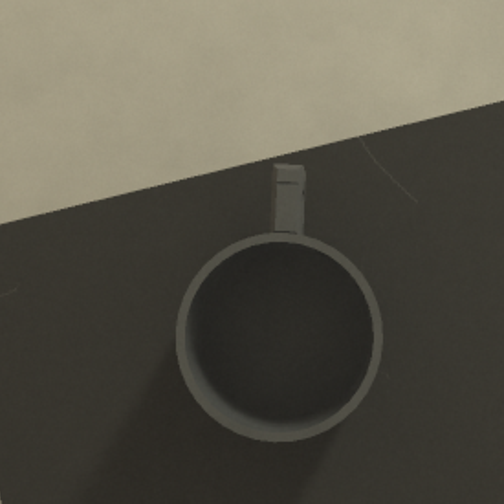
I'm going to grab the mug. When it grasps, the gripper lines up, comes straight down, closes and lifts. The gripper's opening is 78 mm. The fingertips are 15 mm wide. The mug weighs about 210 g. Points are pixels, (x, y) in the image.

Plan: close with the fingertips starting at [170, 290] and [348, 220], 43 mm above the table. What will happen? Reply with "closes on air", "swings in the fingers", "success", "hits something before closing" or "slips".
success
